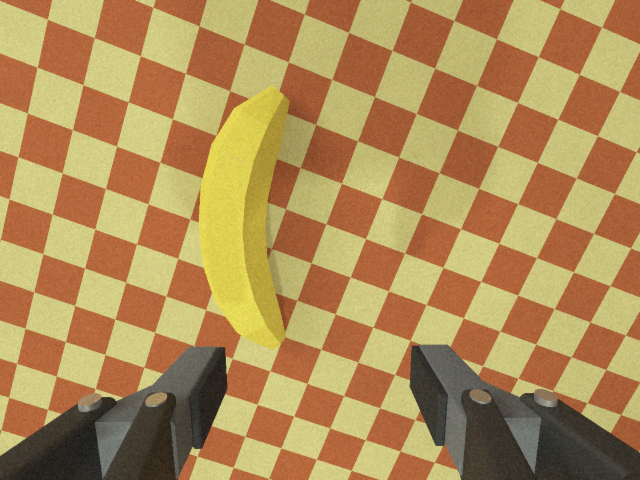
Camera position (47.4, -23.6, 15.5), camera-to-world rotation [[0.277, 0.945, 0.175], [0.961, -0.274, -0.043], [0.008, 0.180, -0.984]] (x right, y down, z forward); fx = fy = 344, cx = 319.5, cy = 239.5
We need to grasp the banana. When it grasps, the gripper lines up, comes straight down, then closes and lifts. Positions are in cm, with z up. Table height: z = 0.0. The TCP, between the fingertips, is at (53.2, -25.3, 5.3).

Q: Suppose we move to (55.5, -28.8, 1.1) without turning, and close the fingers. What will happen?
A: The fingers miss it, and close on air.

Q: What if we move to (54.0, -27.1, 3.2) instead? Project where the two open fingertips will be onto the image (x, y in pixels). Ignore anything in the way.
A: (201, 369) and (353, 367)
